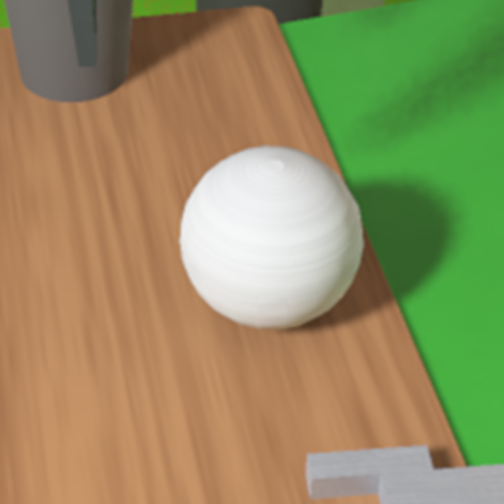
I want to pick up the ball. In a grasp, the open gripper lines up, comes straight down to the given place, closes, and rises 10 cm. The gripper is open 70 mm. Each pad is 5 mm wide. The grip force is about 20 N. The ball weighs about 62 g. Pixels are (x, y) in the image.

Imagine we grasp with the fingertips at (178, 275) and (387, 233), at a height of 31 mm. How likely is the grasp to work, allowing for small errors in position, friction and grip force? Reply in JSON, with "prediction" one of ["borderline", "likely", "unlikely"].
{"prediction": "likely"}
